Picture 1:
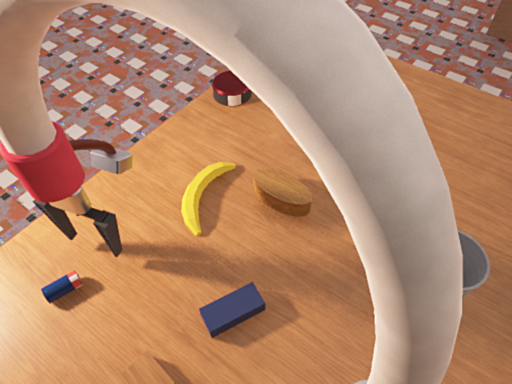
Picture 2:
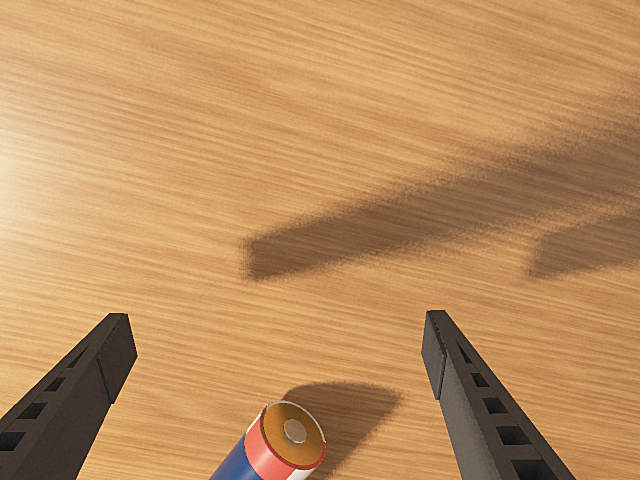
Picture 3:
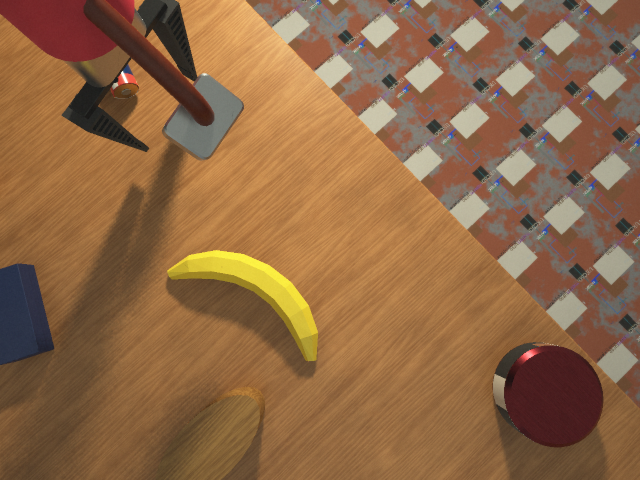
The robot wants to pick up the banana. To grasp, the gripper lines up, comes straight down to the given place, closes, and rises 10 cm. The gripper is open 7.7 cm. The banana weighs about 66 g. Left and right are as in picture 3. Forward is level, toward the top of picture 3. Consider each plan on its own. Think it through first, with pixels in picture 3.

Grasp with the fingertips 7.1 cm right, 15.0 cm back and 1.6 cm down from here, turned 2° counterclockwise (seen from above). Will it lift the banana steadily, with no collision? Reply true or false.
Open fingertips: (218, 304) and (261, 234)
Their height above the table: 0.8 cm
Way in: clear.
The fingers overlap it by 1.7 cm from their tips.
Width at the pads: 3.1 cm
Once gripped, the pads press on it about 5° from head-on.
Weight: about 66 g
Center of mass: (255, 287), 2.4 cm horizontally from the middle of where it's gripped
The pads can hold that.
Answer: true

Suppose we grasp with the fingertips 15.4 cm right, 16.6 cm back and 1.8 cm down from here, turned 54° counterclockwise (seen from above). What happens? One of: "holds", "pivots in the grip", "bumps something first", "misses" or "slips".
Open fingertips: (312, 248) and (342, 325)
Their height above the table: 0.7 cm
Way in: clear.
Between the pads: nothing. They close 1.6 cm to the side of it.
Answer: misses
